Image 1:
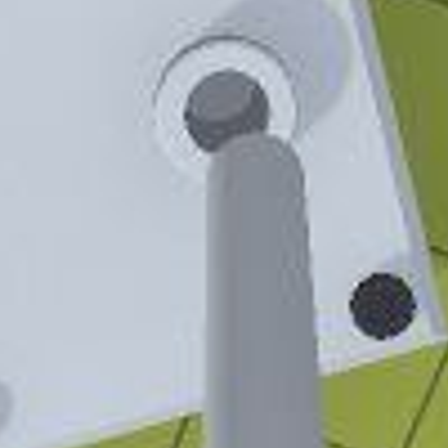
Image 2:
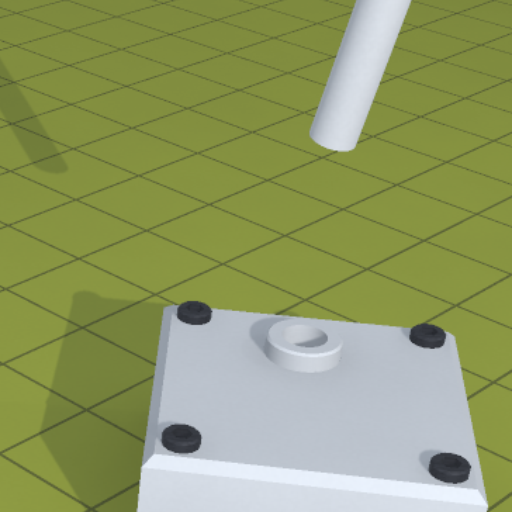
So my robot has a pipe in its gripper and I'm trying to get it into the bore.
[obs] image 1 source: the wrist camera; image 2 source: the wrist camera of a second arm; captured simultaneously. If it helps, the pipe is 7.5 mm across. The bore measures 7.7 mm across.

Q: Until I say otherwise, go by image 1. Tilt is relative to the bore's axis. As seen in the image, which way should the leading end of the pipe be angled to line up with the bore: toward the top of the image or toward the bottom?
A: bottom
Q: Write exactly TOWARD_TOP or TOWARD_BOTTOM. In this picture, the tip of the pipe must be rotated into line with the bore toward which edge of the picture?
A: TOWARD_BOTTOM
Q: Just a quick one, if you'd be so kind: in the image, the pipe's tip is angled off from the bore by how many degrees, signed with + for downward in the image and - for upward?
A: -11°
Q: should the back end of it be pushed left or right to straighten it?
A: right
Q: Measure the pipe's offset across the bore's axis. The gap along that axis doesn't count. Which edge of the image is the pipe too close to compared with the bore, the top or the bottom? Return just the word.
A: top
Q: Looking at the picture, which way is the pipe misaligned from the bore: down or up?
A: Up
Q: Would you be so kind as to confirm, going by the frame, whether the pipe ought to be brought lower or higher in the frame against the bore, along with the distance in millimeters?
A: Lower, 0.6 mm
